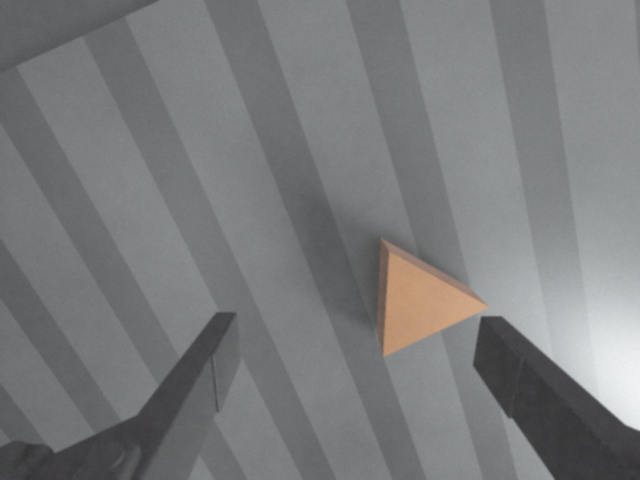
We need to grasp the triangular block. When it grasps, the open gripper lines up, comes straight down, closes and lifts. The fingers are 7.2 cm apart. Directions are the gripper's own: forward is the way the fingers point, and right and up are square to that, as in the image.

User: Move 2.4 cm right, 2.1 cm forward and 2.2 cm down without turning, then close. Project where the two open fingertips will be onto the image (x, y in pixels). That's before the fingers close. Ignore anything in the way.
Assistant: [317, 357] and [504, 360]

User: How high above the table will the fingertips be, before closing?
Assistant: 2.7 cm

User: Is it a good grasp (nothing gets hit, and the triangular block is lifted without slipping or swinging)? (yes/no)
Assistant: no

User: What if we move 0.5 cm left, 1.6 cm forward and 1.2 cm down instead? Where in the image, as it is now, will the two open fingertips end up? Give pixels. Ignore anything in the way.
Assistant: [240, 339] and [438, 342]

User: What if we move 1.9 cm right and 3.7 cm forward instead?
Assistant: [308, 286] and [482, 289]

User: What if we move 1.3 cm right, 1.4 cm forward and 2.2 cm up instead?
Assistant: [285, 253] and [506, 256]

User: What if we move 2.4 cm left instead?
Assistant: [162, 336] and [397, 339]

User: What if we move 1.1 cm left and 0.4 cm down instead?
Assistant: [203, 347] and [436, 351]

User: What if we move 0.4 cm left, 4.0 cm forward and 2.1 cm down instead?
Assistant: [256, 326] and [419, 328]
